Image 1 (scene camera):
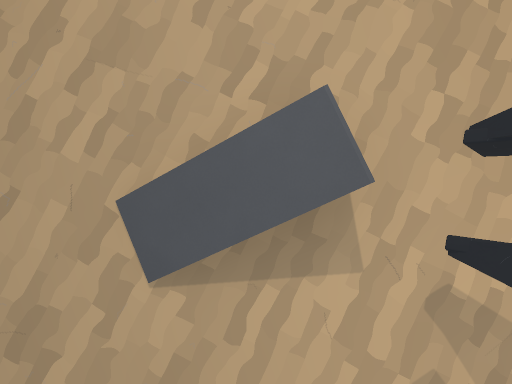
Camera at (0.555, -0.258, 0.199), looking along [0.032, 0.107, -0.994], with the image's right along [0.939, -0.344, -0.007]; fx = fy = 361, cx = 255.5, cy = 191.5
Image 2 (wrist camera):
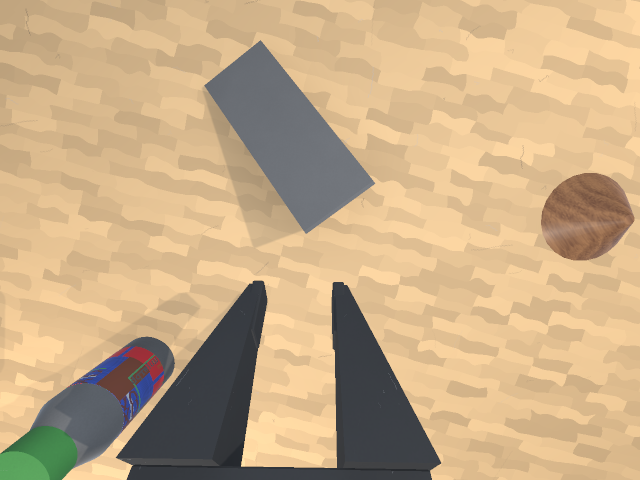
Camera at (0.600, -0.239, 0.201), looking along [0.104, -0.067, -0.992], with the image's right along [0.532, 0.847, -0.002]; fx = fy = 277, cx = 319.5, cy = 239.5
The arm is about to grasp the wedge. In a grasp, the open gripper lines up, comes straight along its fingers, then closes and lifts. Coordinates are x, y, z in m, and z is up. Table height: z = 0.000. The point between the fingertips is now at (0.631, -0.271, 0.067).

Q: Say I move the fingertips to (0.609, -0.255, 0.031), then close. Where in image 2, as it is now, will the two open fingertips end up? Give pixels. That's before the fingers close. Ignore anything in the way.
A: (279, 230) and (332, 231)

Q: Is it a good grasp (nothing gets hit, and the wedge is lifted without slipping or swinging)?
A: No

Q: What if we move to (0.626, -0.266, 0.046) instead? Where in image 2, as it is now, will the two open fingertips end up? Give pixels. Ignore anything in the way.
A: (276, 269) and (333, 269)

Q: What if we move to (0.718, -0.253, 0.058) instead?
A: (382, 398) and (441, 399)

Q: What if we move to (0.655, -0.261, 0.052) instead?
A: (310, 308) and (369, 309)

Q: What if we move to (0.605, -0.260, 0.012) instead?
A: (274, 227) and (322, 228)

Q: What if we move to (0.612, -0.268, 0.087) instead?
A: (237, 264) and (316, 266)

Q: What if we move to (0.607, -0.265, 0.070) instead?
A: (248, 245) and (317, 246)

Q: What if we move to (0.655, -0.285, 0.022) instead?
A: (282, 310) and (331, 311)
